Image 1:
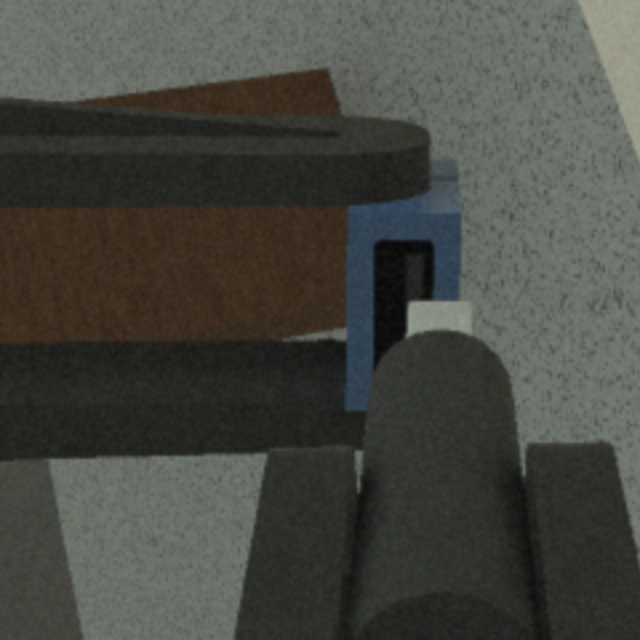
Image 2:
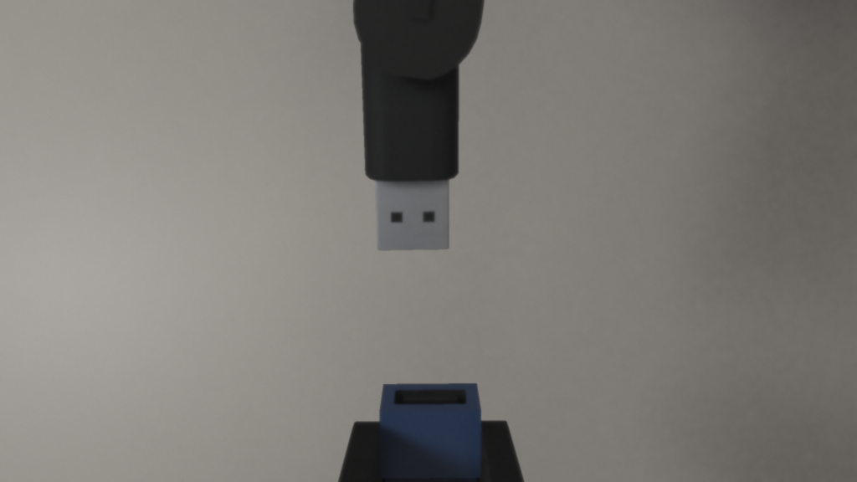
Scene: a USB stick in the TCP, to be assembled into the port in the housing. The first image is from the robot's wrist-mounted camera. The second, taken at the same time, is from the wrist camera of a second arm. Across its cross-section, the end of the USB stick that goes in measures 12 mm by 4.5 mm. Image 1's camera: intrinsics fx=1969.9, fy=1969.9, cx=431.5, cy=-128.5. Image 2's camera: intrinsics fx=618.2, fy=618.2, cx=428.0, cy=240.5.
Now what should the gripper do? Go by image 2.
Move the USB stick 2.7 mm right and 3.1 mm toward the camera. Then slide it straight in.
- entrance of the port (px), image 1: (403, 312)
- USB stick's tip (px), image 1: (441, 382)
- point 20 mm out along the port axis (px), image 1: (400, 388)
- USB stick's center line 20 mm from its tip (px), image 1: (442, 485)
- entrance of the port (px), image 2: (430, 396)
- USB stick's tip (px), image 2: (413, 246)
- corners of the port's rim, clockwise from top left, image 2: (395, 389), (465, 389), (467, 404), (393, 404)
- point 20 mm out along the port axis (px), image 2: (429, 289)
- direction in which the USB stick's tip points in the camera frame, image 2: [0.01, 0.96, 0.27]
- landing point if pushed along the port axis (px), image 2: (415, 388)
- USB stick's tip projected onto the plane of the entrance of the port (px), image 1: (439, 281)
